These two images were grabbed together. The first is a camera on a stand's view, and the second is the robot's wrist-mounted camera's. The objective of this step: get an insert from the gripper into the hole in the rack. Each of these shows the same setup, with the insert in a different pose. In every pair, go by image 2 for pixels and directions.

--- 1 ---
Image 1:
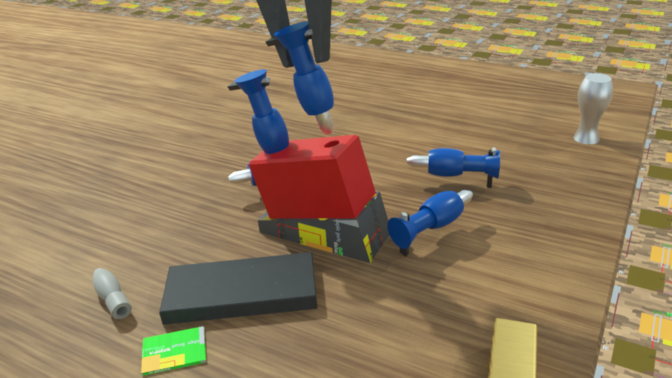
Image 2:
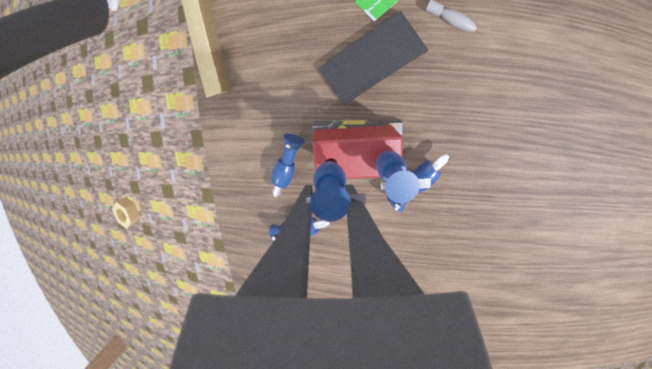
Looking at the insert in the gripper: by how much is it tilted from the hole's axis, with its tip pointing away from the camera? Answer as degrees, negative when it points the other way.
+2
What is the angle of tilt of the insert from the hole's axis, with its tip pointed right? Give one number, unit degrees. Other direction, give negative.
0
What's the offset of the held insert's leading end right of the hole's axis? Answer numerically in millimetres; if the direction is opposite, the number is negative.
-1.1
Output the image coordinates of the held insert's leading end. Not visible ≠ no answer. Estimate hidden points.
[329, 166]
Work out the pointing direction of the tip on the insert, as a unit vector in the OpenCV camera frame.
[0.00, -0.34, 0.94]

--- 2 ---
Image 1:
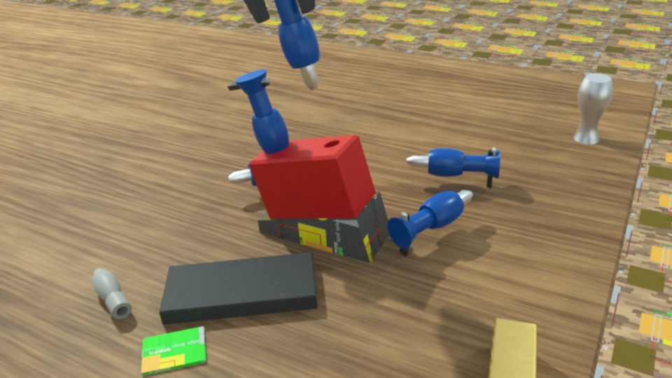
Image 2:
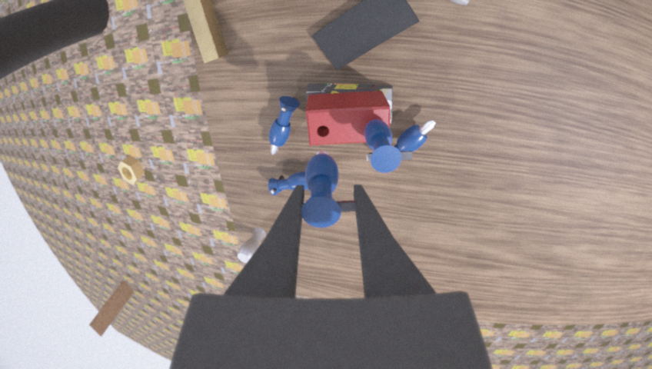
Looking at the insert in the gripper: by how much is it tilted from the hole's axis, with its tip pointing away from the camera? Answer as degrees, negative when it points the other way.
0
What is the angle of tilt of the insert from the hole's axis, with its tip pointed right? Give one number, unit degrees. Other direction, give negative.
0
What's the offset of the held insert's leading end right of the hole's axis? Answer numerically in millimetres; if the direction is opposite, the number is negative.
0.0
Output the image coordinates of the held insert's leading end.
[322, 152]
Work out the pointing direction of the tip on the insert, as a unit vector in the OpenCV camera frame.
[0.00, -0.56, 0.83]

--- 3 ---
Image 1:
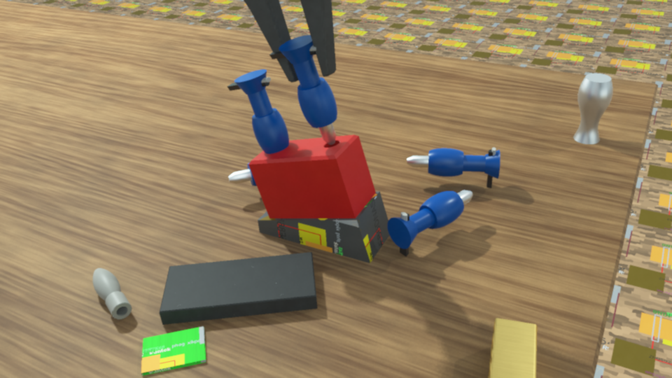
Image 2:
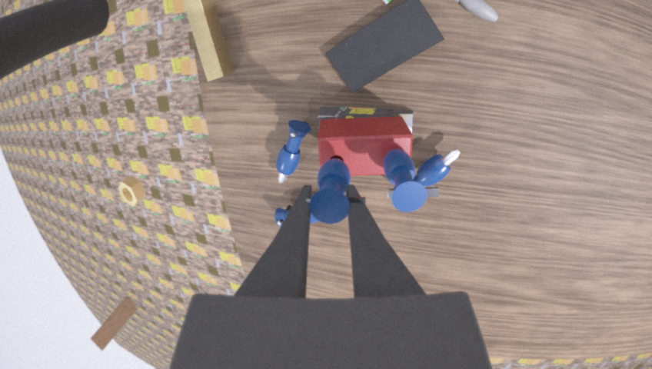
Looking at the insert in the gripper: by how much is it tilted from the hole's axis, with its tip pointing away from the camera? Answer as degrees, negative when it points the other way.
+6
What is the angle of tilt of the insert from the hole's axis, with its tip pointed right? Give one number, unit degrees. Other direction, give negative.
+3
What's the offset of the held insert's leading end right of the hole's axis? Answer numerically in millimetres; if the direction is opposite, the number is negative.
0.0
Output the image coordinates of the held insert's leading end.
[336, 162]
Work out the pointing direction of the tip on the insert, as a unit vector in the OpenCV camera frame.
[0.09, -0.42, 0.91]

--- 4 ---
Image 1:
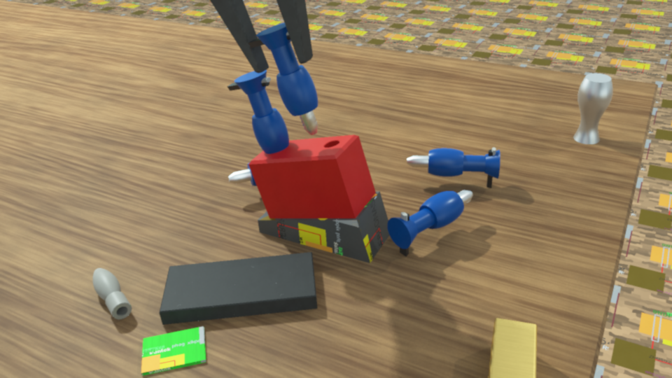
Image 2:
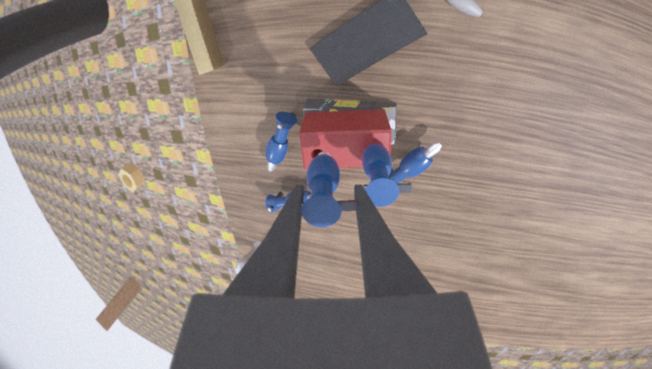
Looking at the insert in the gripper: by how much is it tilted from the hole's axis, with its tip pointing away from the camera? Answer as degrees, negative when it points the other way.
+2
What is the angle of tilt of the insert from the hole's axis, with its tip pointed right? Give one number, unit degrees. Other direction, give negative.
-2
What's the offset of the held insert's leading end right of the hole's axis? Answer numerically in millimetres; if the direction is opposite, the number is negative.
+4.4
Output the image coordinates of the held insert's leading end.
[324, 154]
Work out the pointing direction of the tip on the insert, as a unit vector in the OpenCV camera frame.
[0.02, -0.54, 0.84]

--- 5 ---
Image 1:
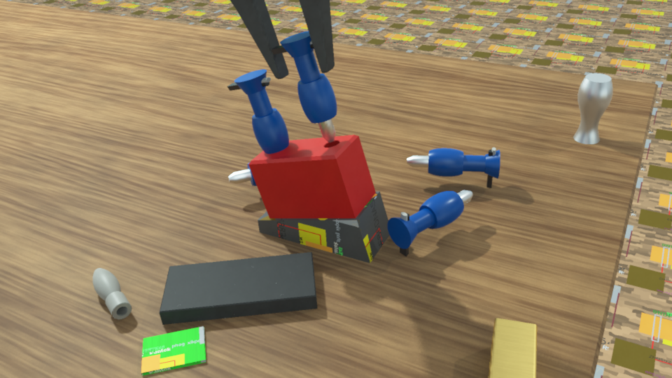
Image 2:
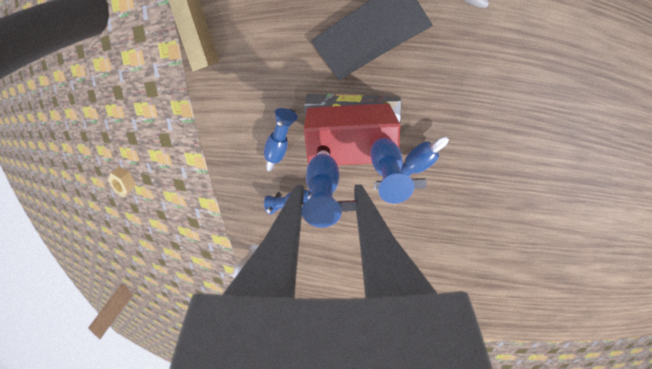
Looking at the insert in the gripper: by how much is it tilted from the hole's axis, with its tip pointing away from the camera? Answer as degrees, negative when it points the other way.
0
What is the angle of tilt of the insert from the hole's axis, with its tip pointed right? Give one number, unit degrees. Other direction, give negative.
0
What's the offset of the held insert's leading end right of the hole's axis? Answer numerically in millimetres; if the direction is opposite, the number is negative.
0.0
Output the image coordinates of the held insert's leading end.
[323, 153]
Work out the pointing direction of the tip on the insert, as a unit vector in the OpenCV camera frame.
[0.01, -0.56, 0.83]

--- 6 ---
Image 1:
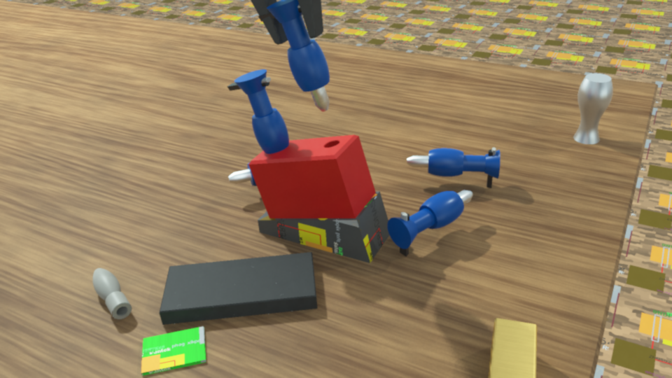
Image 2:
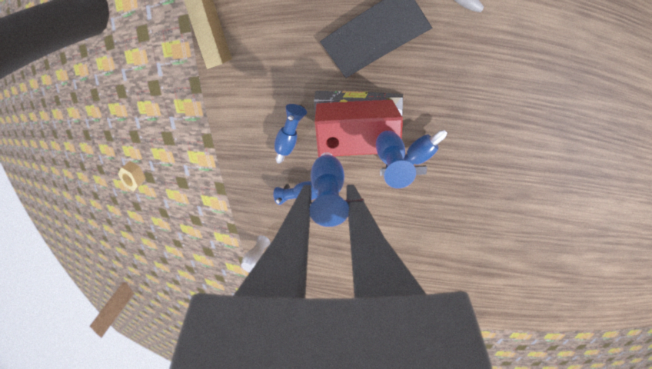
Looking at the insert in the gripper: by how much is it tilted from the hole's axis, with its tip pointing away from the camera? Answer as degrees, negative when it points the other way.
+2
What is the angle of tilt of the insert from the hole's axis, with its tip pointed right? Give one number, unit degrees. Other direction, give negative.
-1
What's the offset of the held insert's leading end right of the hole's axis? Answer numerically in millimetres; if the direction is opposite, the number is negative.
-4.5
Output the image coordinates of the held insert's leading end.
[326, 155]
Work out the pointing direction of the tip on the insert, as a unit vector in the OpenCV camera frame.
[-0.02, -0.53, 0.85]
